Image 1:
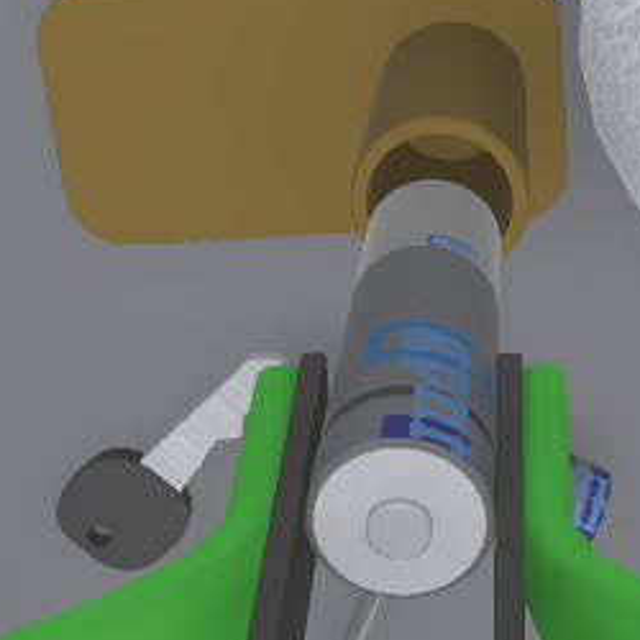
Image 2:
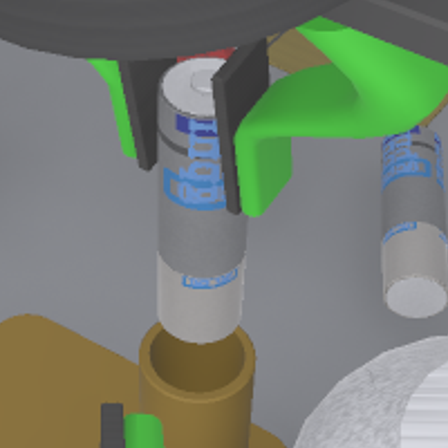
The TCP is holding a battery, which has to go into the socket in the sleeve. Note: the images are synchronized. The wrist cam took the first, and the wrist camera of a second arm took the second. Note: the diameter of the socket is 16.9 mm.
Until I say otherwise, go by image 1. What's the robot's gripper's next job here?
It's lined up and straight, so slide it straight in.
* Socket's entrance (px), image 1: [439, 202]
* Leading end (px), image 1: [433, 239]
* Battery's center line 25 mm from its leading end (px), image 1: [419, 355]
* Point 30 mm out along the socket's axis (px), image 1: [424, 327]
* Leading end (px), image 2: [199, 312]
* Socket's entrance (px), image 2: [197, 354]
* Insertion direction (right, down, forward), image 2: [0.05, 0.71, 0.70]
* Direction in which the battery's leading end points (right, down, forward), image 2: [0.05, 0.71, 0.70]
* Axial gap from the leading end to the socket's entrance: 11 mm
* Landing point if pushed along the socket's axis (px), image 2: [197, 352]
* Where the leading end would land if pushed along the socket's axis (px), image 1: [438, 199]
